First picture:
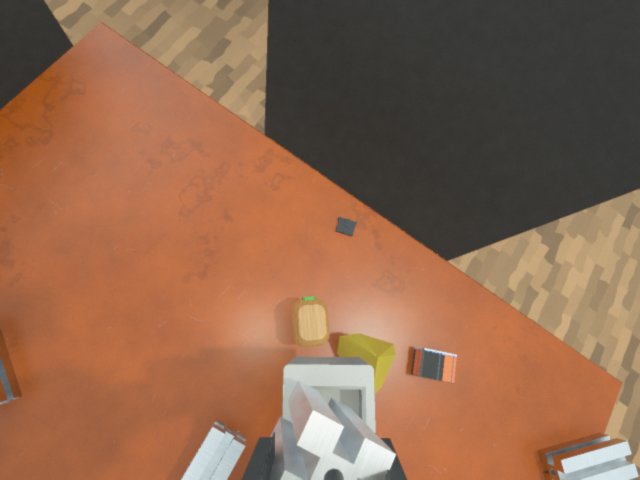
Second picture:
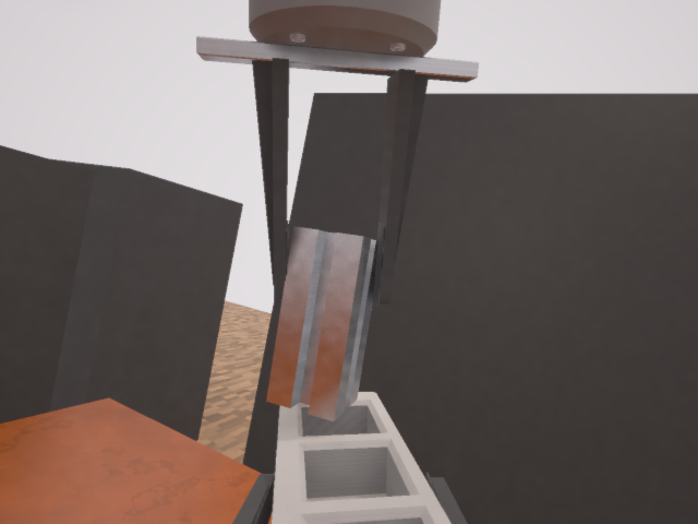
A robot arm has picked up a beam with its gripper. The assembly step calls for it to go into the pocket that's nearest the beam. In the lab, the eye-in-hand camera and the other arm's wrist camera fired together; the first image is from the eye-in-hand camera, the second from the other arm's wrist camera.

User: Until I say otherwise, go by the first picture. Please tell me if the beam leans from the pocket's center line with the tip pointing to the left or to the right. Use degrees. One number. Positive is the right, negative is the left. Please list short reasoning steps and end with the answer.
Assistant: Tip at [310, 422]
50 mm back along its center line: [324, 456]
If it were straight, that would be at [305, 455]
The difference has a component of 18.3 px to the right
At about 2.72 px/mm, that's 18.3 / 2.72 = 6.7 mm
Its rear end leans asin(6.7 / 50) = 8° that way, so its tip points to the left
Answer: -8

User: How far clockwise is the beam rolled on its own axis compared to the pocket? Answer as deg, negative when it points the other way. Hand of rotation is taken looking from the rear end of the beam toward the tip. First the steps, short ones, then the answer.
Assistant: Across its tip, its midline runs from [296, 453] to [324, 393]
Matched to the pocket, that would run from [310, 456] to [311, 390]
So it's rolled about 27° clockwise
Answer: 27

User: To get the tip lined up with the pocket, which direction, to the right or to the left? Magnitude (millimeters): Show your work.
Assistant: Tip at [310, 422], pocket at [331, 422]
Gap along the axis ≈ 6.7 mm
Pushed straight in, it lands at [311, 419]
Its miss has a component of 20.8 px to the left
Scale that way ≈ 1.95 px/mm
Offset = 20.8 / 1.95 = 10.7 mm
Answer: 10.7 mm right

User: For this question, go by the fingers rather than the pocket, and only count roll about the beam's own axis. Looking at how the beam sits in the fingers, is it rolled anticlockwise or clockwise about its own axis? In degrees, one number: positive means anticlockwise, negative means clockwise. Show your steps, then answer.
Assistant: Across its tip, its midline runs from [296, 453] to [324, 393]
Square in the fingers, that would run from [310, 456] to [311, 390]
So it's rolled about 27° clockwise
Answer: -27

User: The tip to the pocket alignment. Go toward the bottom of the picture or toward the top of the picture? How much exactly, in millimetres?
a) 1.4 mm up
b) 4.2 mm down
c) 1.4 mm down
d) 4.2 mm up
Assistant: c

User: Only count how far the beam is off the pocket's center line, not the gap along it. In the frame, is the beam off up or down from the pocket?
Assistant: up

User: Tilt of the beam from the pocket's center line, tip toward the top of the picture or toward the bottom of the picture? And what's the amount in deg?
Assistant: 0°

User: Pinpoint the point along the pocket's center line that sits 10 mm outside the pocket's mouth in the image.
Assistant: [332, 427]

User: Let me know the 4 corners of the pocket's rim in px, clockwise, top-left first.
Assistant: [301, 389], [362, 390], [363, 457], [300, 456]

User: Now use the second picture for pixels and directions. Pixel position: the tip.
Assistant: [314, 400]

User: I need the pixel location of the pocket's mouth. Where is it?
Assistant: [338, 416]

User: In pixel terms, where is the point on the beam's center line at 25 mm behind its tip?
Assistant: [323, 343]

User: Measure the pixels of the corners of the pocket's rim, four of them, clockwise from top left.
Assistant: [301, 403], [367, 401], [382, 430], [303, 434]

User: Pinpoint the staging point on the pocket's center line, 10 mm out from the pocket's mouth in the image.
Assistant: [339, 393]

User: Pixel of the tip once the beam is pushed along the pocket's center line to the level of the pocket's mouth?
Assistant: [313, 415]

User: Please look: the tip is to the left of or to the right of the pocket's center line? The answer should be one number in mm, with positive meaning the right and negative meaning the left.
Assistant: -10.7
